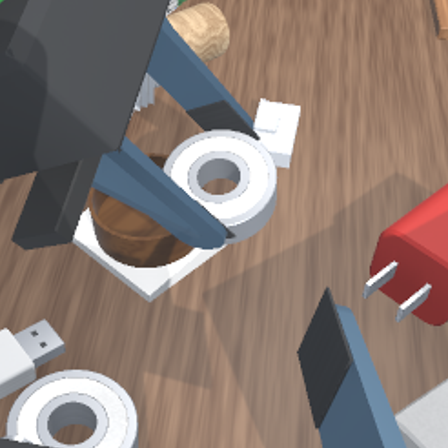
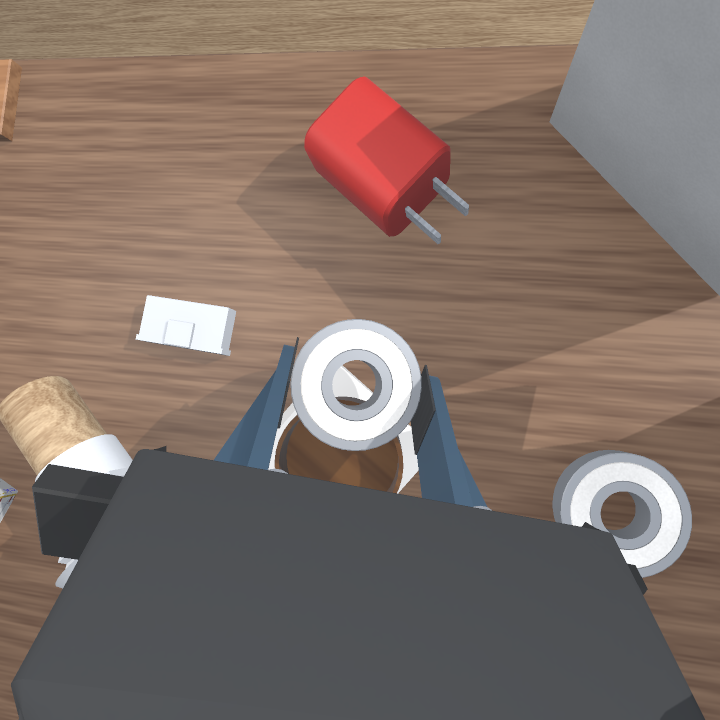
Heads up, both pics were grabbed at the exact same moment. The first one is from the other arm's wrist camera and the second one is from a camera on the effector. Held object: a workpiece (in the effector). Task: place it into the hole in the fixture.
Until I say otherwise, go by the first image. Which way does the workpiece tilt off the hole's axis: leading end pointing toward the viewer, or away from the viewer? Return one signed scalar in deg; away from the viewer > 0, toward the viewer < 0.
+10.2

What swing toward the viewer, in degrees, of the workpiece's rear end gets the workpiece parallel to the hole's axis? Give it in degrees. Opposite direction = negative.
-10.2

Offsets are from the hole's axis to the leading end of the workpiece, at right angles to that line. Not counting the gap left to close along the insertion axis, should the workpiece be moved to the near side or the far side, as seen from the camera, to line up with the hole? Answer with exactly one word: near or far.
far

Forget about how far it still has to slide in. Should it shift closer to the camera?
No

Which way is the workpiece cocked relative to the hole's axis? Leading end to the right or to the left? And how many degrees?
2.5° right

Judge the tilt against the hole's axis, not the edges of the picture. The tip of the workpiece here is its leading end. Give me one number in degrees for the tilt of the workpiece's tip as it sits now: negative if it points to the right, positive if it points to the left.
-2.5°

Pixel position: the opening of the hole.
[146, 194]

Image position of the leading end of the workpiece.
[220, 196]

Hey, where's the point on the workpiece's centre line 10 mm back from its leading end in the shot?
[218, 179]

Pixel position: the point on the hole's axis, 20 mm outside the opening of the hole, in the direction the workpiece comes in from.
[140, 152]

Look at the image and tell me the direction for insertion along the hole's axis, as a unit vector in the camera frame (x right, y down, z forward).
[0.09, 0.61, 0.79]

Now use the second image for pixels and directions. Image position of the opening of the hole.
[338, 464]

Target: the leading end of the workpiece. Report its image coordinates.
[352, 382]

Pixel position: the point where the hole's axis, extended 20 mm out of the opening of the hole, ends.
[331, 479]

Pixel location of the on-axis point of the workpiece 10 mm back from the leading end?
[356, 384]

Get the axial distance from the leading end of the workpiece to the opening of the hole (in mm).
4

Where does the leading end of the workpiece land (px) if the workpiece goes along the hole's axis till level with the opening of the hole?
[353, 381]

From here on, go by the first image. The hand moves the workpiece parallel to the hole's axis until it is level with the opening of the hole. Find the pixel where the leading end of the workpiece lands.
[220, 204]
